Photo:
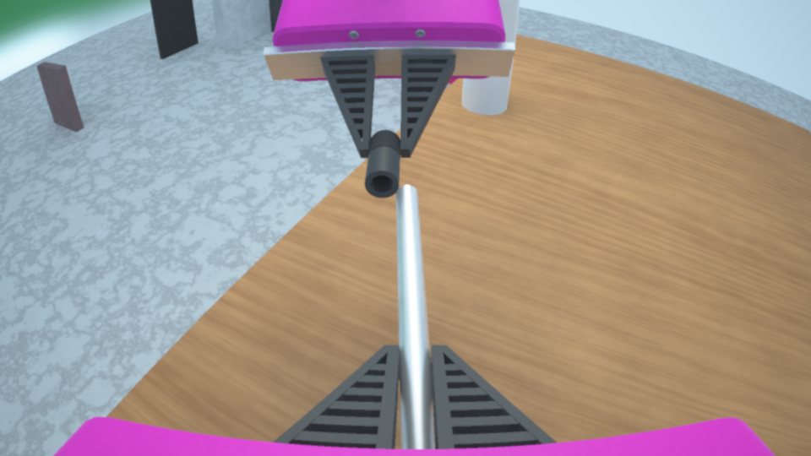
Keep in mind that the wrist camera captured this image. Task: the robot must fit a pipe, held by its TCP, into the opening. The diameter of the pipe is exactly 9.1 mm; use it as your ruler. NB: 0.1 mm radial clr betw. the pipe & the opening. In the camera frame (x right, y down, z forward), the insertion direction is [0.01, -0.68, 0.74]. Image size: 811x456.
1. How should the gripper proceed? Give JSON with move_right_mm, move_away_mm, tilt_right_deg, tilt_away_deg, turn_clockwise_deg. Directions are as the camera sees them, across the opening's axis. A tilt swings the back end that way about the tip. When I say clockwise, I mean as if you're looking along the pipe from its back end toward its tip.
{"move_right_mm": -10.8, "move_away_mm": -3.1, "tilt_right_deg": -2, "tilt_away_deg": 4, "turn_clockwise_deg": 0}
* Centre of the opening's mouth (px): (381, 184)
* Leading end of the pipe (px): (406, 194)
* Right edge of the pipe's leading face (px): (417, 194)
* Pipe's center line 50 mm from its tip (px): (411, 277)
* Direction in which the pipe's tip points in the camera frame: [-0.02, -0.62, 0.78]
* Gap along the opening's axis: 1.5 mm
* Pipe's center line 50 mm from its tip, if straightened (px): (405, 284)
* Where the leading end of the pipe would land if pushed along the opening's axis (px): (407, 191)
